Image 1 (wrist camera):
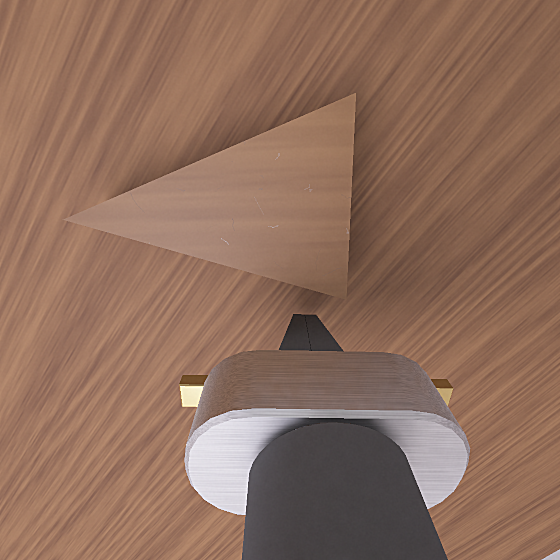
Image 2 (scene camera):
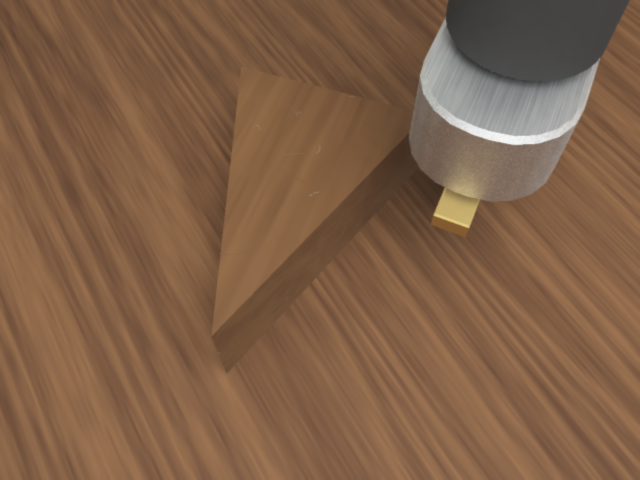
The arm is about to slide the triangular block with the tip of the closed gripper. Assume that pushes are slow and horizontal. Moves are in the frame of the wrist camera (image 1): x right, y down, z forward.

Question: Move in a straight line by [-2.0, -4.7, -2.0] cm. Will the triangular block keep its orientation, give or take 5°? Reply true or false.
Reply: false

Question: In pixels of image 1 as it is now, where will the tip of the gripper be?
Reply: [265, 223]
